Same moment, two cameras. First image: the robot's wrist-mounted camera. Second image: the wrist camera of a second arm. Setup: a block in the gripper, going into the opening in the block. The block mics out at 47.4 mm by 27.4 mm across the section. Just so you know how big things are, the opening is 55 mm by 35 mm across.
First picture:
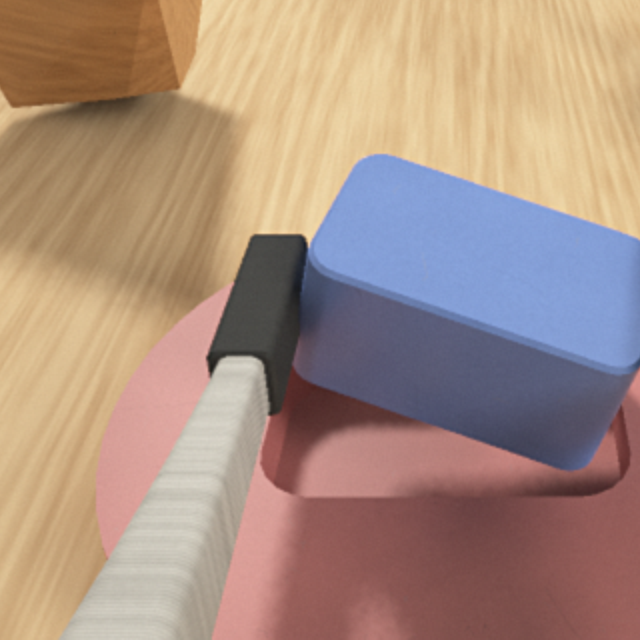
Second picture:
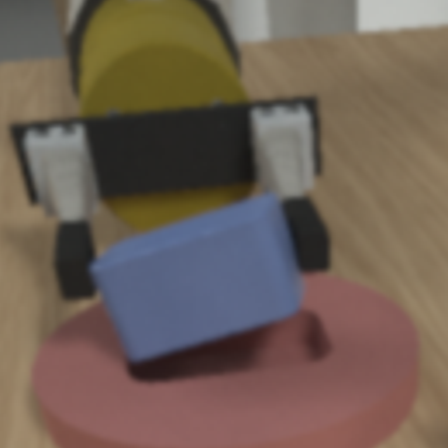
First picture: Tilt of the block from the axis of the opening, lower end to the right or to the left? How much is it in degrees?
12 deg left
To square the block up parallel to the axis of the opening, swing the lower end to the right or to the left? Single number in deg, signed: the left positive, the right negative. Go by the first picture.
-12
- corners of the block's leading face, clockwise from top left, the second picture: (150, 332), (305, 285), (297, 315), (128, 364)
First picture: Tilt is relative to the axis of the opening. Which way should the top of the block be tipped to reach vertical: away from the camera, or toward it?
away
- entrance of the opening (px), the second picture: (227, 343)
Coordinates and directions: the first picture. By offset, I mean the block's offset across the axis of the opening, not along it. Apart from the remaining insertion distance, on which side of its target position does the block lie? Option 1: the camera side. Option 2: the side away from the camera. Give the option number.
2
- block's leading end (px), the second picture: (219, 324)
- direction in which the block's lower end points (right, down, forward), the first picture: [-0.22, 0.75, 0.63]
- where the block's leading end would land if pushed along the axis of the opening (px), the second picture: (222, 349)
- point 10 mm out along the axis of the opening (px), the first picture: (446, 359)
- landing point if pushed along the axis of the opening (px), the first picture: (457, 393)
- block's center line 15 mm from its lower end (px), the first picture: (478, 295)
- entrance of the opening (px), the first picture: (447, 408)
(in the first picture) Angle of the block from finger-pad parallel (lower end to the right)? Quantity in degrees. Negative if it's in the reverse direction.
-13
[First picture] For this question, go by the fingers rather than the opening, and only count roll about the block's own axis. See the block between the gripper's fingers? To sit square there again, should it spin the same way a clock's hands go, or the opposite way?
It should spin the opposite way to a clock's hands, by 14°.
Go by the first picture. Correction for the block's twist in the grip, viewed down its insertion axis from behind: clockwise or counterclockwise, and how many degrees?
Counterclockwise 14°
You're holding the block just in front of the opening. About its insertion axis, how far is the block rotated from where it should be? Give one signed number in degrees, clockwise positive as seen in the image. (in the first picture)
+13°
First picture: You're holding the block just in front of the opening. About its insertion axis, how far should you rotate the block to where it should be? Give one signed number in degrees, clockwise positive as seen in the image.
-13°
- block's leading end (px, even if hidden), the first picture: (457, 358)
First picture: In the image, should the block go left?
Yes
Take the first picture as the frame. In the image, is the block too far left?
No
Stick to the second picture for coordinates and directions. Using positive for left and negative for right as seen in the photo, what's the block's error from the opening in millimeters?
+1 mm
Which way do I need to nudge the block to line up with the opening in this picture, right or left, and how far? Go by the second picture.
Right, 1 mm
